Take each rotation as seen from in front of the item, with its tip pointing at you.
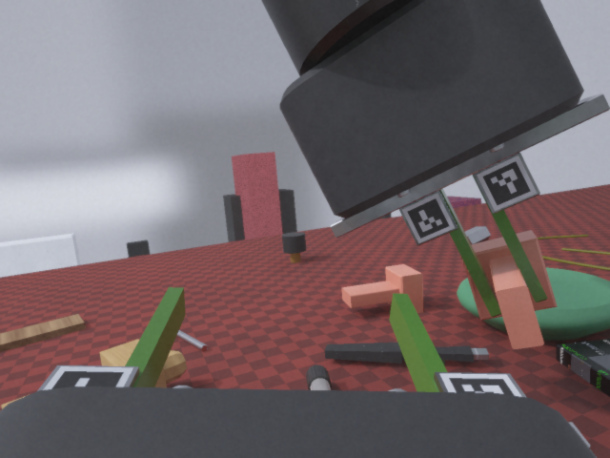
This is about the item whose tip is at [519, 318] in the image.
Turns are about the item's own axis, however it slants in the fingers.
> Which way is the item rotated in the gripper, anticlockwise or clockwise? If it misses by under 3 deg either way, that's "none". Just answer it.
clockwise
